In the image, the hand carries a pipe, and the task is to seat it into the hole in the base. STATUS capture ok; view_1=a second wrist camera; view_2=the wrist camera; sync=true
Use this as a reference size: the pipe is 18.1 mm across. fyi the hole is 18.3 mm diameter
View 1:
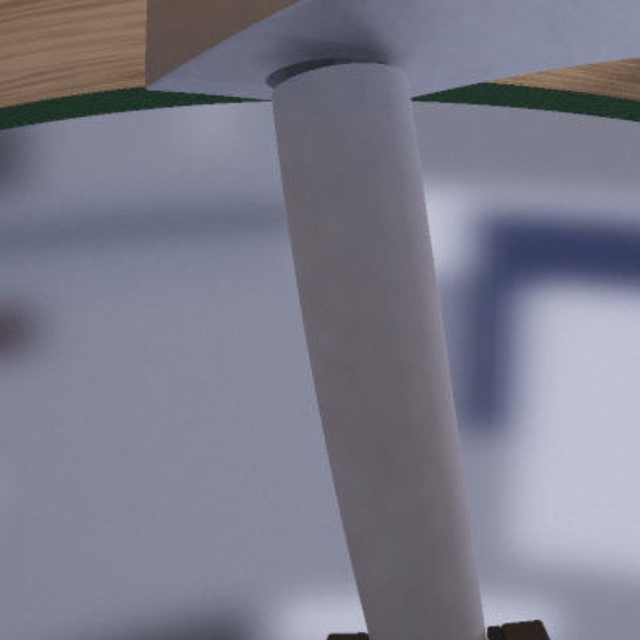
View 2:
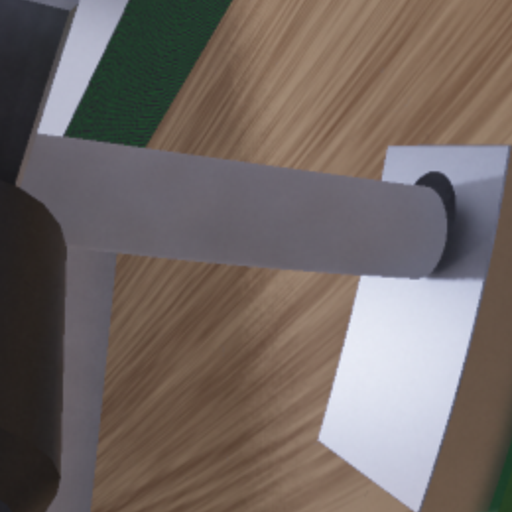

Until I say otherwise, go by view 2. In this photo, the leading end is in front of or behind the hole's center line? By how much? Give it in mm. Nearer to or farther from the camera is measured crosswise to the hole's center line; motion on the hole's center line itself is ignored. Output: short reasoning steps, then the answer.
View 2: leading end at (419, 232), hole at (426, 216)
View 1: leading end at (339, 86), hole at (331, 77)
Let g be the gap along the axis, d the offset away from view 2's camera, and s the offset downward in view 2
s ≈ 3.5 mm
In view 2 it looks 0.7 mm out along the axis: 0.8 g + 0.6 d - 0.01 s = 0.7
In view 1 it looks 1.0 mm across the axis (right is positive): 0.69 d + 0.72 s = 1.0
Solving: g = 2.6 mm, d = -2.2 mm
Answer: in front, 2.2 mm
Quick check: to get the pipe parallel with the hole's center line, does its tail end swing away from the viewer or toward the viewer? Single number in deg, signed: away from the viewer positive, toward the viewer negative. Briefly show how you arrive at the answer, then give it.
If it were straight, the pipe would be seen about 54° from end-on
It's seen about 55° from end-on
Its tail end leans 55 - 54 = 1° away from the viewer, so its leading end points toward the viewer
Answer: -1
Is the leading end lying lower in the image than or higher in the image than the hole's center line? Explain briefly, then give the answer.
Leading end at (419, 232), hole at (426, 216)
Gap along the axis ≈ 2.5 mm
Pushed straight in, it lands at (429, 235)
Its miss has a component of 17.8 px toward the bottom of the picture
Scale that way ≈ 5.12 px/mm
Offset = 17.8 / 5.12 = 3.5 mm
Answer: lower
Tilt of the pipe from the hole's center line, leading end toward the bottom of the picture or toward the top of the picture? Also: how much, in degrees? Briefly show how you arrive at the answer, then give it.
Leading end at (419, 232)
50 mm back along its center line: (175, 206)
If it were straight, that would be at (182, 181)
The difference has a component of 25.8 px toward the bottom of the picture
At about 5.9 px/mm, that's 25.8 / 5.9 = 4.4 mm
Its tail end leans asin(4.4 / 50) = 5° that way, so its leading end points toward the top of the picture
Answer: up, 5 degrees
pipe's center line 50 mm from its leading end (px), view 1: (394, 453)
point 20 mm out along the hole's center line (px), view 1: (338, 217)
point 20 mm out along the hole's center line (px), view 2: (344, 197)
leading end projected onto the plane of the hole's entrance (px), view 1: (338, 69)
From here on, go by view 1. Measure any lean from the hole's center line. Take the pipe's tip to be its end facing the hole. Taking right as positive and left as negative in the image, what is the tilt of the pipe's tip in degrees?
-4°
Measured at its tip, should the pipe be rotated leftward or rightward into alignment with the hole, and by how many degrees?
Rightward, 4°
